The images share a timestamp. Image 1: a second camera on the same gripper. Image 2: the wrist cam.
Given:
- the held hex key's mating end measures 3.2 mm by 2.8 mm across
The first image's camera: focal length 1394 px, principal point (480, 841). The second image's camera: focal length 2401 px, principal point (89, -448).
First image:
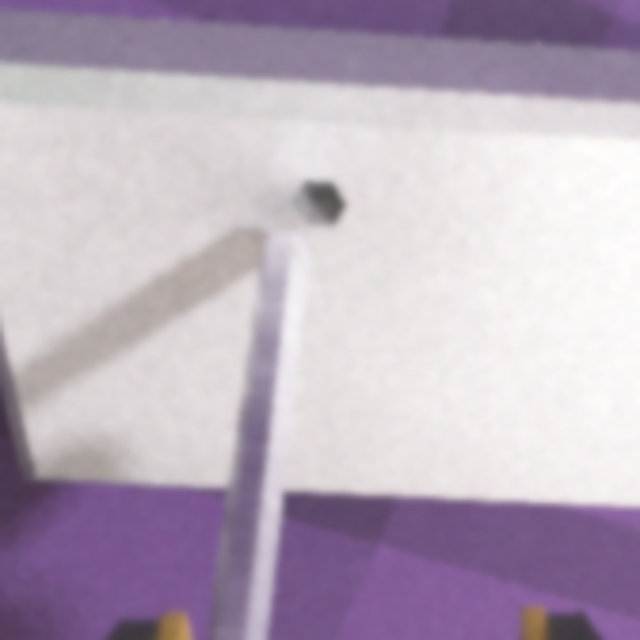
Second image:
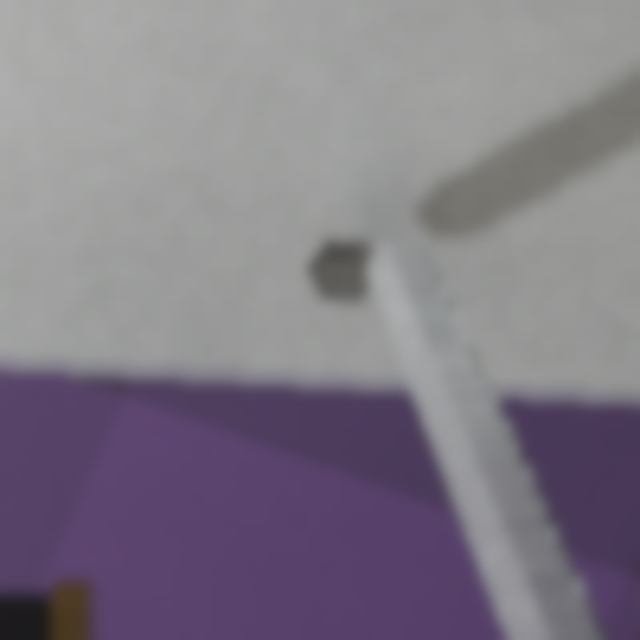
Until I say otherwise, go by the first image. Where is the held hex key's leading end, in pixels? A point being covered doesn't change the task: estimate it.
(285, 248)
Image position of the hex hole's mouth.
(319, 203)
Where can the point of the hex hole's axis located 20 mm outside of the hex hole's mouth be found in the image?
(300, 392)
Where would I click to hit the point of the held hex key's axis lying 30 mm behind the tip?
(240, 606)
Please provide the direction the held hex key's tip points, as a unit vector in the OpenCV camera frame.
[0.01, -0.87, 0.49]
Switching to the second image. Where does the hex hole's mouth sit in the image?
(344, 270)
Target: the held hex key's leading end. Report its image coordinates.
(401, 268)
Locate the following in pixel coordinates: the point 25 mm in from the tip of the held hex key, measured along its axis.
(518, 546)
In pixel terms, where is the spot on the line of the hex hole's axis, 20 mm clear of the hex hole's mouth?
(403, 526)
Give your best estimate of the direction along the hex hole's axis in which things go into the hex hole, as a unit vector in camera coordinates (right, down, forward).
[-0.01, -0.20, 0.98]
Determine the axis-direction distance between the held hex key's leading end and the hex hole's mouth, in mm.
2.7 mm
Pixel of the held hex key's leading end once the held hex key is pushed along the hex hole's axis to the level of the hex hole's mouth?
(393, 239)
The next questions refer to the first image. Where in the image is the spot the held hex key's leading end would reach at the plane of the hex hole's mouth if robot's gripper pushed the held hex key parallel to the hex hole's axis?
(288, 226)
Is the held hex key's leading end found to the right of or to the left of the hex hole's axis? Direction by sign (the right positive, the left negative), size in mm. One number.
-1.9
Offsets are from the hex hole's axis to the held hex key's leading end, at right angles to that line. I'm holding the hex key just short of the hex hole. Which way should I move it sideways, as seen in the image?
Right.
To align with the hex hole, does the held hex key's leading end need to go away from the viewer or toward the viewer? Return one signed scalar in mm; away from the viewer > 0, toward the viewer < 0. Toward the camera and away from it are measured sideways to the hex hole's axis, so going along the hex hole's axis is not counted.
-2.0
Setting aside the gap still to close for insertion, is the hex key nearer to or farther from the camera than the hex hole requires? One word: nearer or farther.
farther
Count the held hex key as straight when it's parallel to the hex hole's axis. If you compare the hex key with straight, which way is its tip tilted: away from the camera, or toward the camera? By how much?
Toward the camera, 6 degrees
